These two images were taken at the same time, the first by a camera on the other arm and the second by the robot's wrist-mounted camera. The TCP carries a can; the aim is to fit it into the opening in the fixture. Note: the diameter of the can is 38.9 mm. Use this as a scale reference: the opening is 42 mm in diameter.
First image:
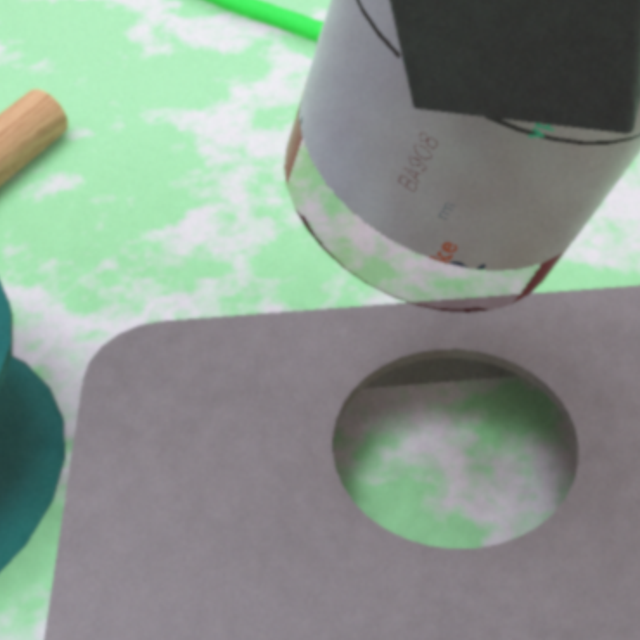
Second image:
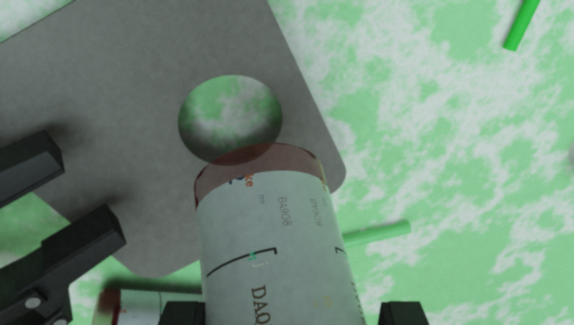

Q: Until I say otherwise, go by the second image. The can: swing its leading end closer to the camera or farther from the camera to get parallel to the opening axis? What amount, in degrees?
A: 19 degrees farther
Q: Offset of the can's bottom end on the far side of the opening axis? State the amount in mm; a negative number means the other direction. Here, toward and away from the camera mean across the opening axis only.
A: -8
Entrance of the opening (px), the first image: [455, 439]
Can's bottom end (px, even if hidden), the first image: [422, 202]
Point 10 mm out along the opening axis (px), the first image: [458, 403]
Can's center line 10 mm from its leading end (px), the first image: [449, 149]
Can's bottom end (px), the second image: [258, 177]
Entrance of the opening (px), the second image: [231, 123]
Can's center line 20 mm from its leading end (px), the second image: [269, 237]
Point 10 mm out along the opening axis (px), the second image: [234, 137]
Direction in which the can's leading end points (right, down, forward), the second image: [-0.19, -0.82, 0.53]
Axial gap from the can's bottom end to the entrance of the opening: 46 mm
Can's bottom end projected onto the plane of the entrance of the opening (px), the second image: [238, 104]
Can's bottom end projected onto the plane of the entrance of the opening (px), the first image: [415, 413]
